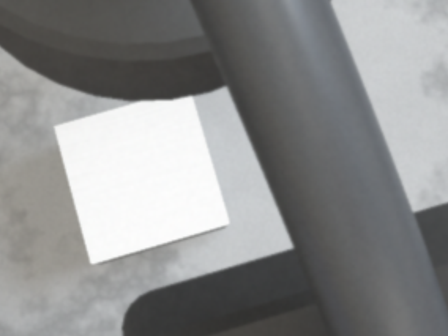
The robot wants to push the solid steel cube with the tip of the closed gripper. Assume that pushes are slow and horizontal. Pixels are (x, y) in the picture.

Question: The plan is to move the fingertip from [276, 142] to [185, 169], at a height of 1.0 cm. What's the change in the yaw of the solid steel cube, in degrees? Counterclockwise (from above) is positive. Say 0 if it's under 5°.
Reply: 0
